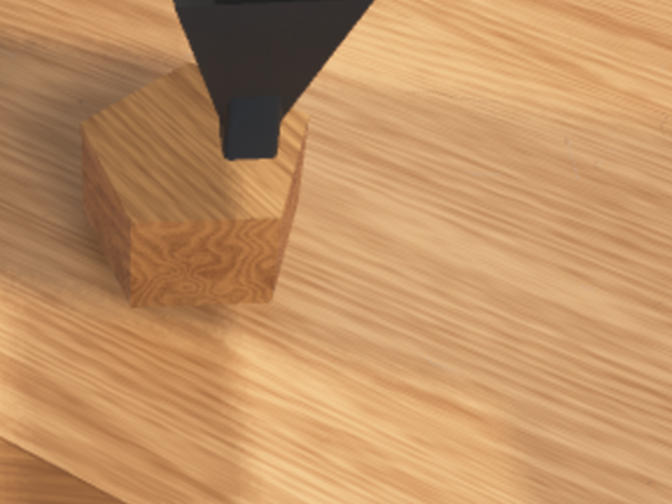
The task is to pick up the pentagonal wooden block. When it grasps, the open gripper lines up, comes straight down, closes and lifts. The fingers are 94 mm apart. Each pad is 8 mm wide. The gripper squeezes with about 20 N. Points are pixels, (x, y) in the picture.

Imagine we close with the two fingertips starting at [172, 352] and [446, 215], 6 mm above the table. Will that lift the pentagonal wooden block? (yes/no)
no
